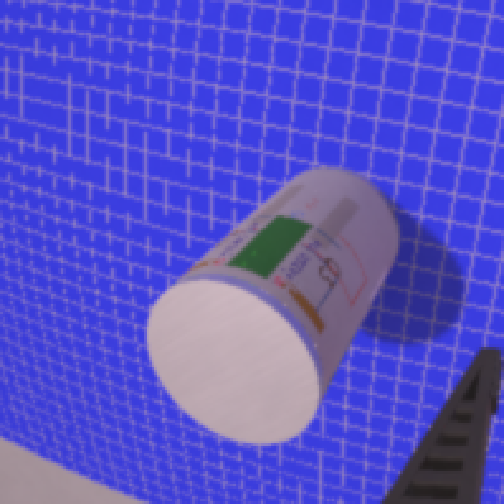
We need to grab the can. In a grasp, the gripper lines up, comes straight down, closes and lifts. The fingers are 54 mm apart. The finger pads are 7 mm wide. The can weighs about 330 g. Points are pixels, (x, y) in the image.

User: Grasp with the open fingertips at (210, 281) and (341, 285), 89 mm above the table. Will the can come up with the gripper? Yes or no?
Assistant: No
